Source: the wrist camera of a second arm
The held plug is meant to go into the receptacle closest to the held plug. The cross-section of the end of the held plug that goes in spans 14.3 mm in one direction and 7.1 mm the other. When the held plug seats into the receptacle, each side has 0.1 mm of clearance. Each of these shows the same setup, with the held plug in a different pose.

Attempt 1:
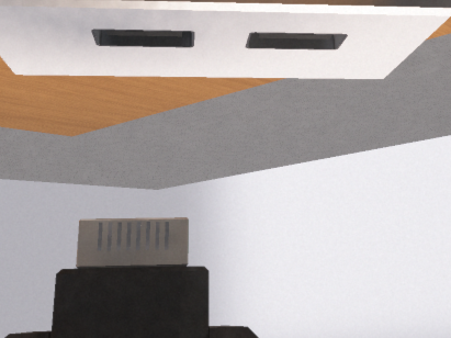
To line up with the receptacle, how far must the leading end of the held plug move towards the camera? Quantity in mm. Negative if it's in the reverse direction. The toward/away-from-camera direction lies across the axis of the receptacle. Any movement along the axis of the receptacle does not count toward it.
-2

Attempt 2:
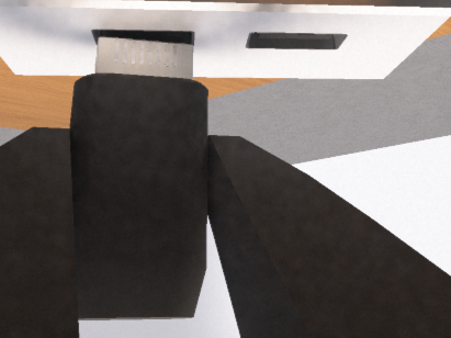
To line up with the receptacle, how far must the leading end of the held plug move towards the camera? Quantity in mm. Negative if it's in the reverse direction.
+2
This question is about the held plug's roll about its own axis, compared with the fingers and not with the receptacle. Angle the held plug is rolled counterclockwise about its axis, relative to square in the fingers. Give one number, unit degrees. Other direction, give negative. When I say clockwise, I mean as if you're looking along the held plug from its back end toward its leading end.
+4

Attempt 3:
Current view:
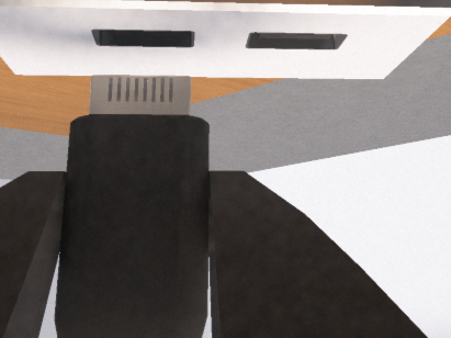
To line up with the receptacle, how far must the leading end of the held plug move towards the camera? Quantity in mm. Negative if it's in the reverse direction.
0
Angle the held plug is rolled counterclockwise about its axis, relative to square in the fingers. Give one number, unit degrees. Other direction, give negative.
0

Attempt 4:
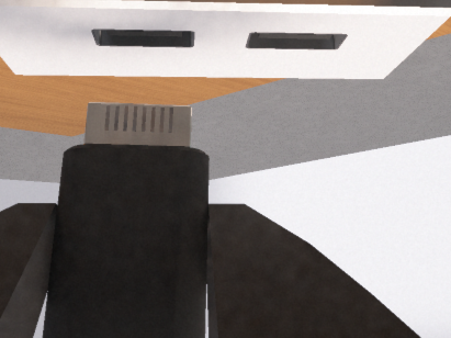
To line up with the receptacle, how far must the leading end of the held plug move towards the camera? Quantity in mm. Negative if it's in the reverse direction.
-3
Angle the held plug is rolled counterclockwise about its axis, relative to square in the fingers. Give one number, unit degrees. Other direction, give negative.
-3

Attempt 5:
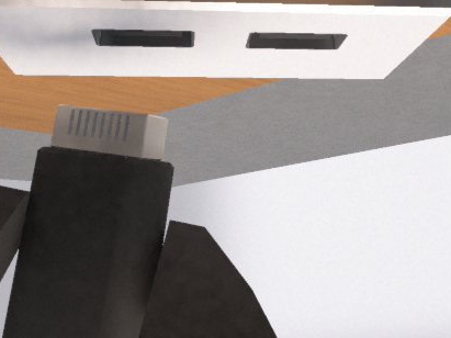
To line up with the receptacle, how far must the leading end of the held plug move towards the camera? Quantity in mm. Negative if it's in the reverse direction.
-2
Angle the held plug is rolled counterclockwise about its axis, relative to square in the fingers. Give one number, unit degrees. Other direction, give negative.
+21

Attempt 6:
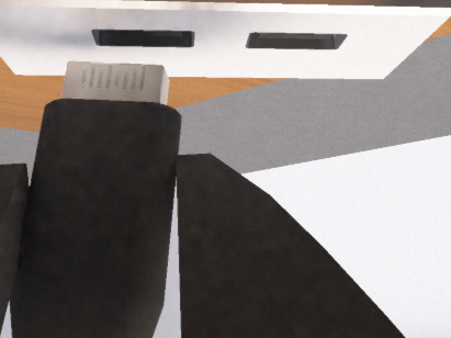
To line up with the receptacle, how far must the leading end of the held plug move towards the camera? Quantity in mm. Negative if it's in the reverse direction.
+1
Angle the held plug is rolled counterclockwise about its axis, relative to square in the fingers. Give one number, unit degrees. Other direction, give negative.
+6

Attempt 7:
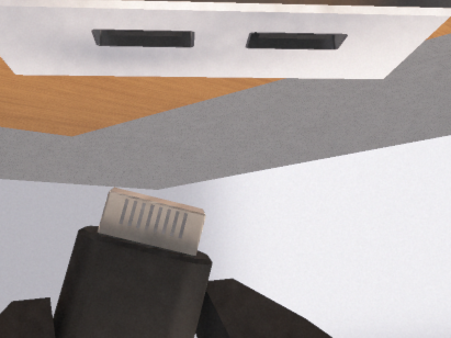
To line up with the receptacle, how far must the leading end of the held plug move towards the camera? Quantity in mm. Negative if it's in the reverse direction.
+5

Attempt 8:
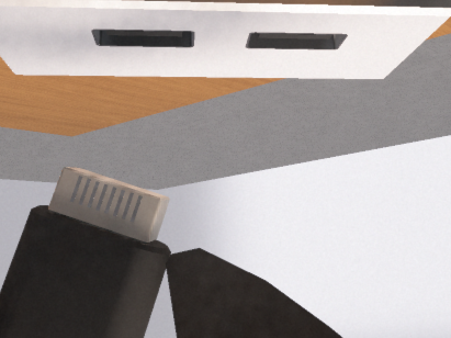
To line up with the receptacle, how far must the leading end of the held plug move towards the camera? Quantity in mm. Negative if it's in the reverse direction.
-1
